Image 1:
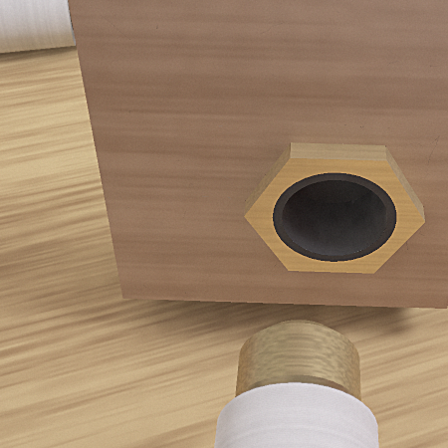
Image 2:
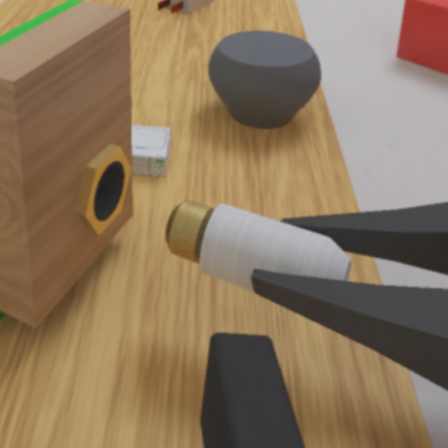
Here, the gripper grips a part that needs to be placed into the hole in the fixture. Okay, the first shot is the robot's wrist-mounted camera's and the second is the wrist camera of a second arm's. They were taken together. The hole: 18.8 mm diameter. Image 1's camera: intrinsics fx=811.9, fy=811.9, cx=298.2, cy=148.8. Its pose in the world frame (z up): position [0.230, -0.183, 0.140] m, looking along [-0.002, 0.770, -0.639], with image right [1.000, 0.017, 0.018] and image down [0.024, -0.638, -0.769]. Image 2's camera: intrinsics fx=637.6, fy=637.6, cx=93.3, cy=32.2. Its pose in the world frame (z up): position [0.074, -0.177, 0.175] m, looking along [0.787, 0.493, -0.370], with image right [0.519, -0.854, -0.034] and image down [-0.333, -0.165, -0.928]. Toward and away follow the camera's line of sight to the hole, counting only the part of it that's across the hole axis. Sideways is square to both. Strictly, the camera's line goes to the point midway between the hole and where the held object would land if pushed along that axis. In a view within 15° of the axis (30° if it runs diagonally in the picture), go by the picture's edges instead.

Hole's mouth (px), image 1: (334, 219)
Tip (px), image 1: (299, 346)
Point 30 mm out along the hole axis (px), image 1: (336, 361)
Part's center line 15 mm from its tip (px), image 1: (297, 436)
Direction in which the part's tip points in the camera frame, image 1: [0.03, -0.64, 0.77]
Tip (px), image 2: (173, 224)
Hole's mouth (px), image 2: (109, 190)
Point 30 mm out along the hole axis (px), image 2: (187, 217)
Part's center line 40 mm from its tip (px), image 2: (296, 267)
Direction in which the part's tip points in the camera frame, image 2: [-0.85, -0.17, 0.50]
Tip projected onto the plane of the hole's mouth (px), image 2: (101, 199)
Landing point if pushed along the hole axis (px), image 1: (303, 218)
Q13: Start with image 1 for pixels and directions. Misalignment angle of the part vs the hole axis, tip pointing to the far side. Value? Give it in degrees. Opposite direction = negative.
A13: 0.0
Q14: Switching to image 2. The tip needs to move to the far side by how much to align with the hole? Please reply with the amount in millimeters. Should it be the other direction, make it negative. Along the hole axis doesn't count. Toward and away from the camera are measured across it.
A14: 4
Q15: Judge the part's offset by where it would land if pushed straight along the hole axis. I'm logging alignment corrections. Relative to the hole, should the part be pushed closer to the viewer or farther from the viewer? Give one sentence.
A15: It should be pushed farther from the viewer.
